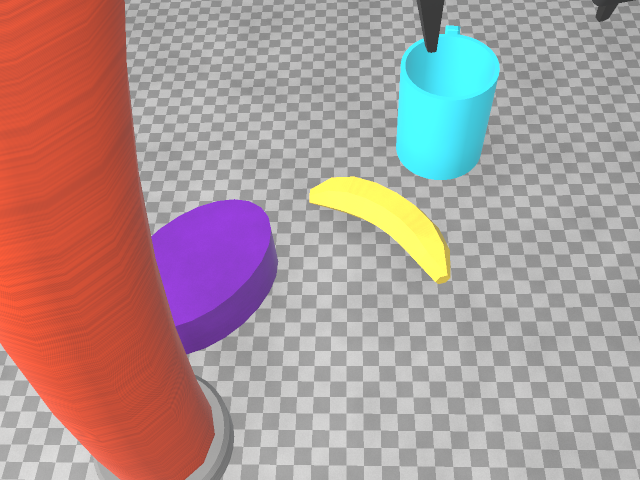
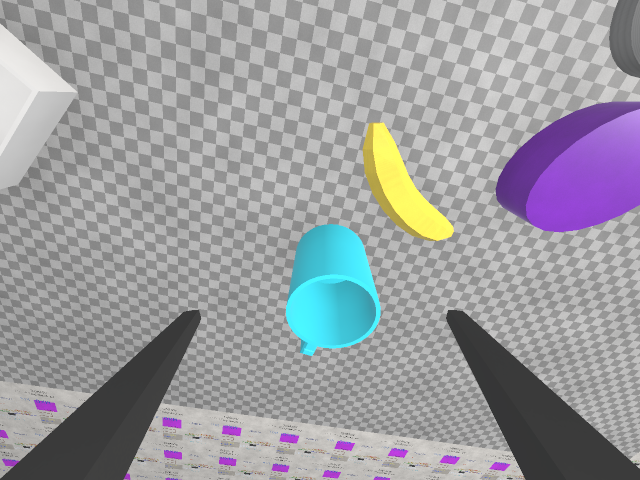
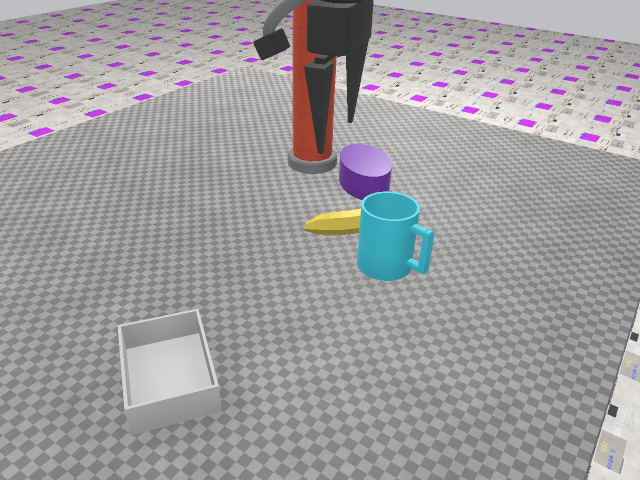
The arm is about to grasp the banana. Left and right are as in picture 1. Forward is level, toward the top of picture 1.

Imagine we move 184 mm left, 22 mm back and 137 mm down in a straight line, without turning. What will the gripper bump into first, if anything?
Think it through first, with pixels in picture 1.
Path of the gripper's tip: (516, 34) to (241, 212)
Height above the table: 175 mm to 39 mm
After 221 mm, a finger hits the oval plastic block at (185, 222).
Answer: The oval plastic block
